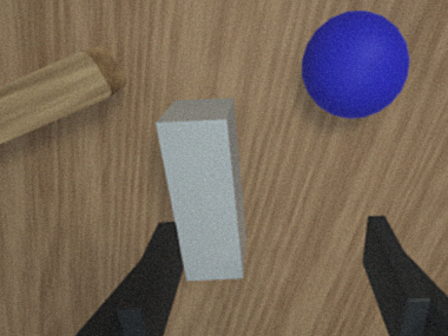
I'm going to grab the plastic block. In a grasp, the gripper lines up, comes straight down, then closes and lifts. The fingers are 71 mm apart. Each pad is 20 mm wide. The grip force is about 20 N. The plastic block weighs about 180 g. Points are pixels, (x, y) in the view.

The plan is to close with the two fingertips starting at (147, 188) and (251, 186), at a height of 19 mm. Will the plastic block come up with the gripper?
Yes.
